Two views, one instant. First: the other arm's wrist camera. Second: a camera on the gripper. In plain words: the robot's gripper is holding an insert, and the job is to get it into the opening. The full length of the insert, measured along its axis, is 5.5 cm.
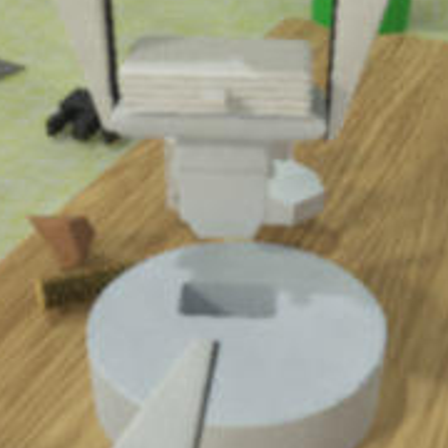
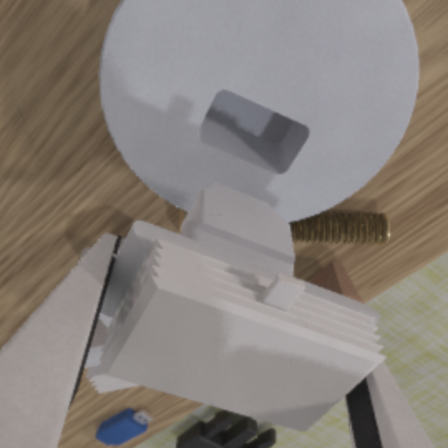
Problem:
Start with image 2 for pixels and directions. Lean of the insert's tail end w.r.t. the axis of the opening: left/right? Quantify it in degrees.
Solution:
Right, 1°

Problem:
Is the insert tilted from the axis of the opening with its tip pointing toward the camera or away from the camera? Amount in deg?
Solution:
Toward, 2°

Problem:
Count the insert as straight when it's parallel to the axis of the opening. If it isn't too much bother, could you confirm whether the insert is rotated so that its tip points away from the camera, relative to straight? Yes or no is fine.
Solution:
No

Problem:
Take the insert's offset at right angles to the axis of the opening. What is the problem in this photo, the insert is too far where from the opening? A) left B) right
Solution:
A

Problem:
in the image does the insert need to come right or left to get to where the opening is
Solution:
right
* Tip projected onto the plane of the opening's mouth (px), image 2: (235, 175)
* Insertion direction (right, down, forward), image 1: [-0.06, 0.81, 0.58]

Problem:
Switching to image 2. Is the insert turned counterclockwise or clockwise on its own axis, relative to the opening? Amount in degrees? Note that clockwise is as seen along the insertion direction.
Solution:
Clockwise, 1°
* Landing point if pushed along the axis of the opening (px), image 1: (226, 271)
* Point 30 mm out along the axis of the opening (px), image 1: (228, 213)
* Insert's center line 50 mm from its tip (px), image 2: (238, 349)
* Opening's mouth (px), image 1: (228, 299)
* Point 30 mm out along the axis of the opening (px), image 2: (256, 190)
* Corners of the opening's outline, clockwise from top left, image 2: (219, 86), (313, 129), (283, 177), (193, 138)

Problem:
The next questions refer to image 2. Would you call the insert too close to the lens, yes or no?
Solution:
No

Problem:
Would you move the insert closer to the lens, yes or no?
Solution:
Yes
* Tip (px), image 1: (226, 230)
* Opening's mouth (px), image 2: (253, 134)
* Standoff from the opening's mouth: 15 mm

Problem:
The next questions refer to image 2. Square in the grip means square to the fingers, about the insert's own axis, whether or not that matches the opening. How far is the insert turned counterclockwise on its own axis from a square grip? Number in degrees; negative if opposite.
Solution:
-1
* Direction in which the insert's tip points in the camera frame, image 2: [0.01, -0.61, 0.79]
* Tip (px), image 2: (235, 204)
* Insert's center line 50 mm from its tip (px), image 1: (220, 70)
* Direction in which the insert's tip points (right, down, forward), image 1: [-0.03, 0.83, 0.56]

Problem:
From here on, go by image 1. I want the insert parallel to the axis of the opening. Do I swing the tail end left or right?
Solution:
Right

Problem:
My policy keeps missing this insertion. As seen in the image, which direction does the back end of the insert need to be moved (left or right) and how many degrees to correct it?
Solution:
Right, 2 degrees
